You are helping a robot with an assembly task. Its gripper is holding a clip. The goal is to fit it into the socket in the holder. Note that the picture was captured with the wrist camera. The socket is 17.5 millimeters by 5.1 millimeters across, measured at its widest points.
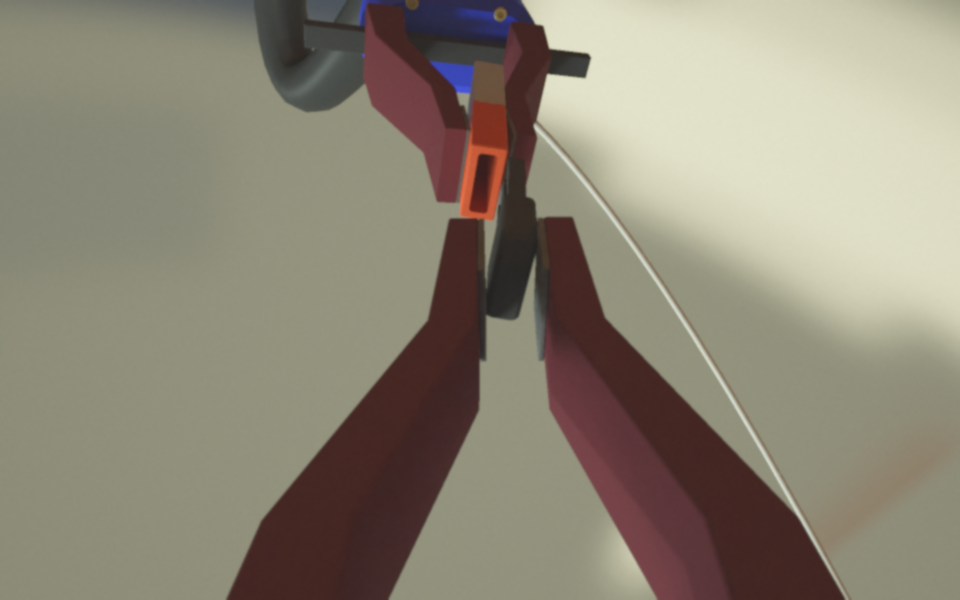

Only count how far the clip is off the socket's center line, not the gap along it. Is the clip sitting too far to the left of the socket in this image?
No
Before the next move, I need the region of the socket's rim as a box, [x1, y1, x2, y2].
[468, 152, 498, 214]
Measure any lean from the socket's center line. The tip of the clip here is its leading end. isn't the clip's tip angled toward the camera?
no
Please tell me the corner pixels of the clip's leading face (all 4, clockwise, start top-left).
(508, 156), (525, 159), (513, 212), (497, 210)
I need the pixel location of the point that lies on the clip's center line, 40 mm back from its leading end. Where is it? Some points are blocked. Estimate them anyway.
(510, 269)
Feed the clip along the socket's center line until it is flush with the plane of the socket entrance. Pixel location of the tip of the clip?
(510, 178)
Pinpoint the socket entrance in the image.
(482, 184)
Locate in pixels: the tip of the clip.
(510, 185)
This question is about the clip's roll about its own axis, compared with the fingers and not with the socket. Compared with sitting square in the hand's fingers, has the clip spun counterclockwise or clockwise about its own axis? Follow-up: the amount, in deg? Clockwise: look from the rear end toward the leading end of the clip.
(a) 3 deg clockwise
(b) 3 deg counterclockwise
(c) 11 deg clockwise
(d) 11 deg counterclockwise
c
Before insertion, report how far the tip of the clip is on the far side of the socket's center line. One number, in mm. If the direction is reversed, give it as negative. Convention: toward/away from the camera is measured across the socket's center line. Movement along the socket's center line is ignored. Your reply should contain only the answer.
-2
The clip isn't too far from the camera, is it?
No, it isn't.
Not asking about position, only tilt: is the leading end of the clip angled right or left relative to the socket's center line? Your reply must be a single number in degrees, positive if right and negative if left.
2
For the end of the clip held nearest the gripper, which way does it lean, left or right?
left
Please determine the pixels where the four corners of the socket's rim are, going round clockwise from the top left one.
(478, 152), (498, 155), (487, 214), (468, 211)
